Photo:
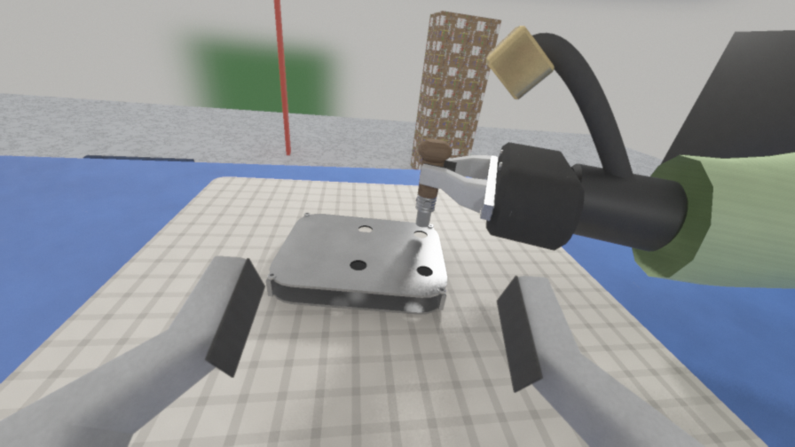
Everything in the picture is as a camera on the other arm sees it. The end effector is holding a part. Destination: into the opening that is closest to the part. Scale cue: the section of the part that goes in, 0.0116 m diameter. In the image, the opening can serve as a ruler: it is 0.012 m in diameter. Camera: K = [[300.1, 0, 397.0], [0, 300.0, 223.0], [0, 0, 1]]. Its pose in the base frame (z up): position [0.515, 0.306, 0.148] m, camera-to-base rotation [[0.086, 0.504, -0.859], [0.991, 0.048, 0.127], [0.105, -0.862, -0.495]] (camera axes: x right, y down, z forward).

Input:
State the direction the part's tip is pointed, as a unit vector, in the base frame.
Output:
[0.00, 0.00, -1.00]
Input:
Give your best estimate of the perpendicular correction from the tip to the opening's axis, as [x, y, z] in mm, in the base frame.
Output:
[0.0, 0.1, 0.0]
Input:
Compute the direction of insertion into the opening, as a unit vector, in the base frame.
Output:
[0.00, 0.00, -1.00]
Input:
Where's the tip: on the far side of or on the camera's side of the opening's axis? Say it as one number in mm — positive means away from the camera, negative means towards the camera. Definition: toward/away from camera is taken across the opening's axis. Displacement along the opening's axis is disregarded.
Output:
0.0
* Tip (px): [422, 224]
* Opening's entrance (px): [420, 234]
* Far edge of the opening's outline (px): [421, 230]
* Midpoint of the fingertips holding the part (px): [425, 168]
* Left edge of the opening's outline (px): [413, 233]
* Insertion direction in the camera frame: [-0.11, 0.86, 0.50]
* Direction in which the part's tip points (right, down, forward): [-0.11, 0.86, 0.49]
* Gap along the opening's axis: 9.8 mm
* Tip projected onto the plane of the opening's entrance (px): [420, 234]
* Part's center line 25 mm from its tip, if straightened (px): [426, 196]
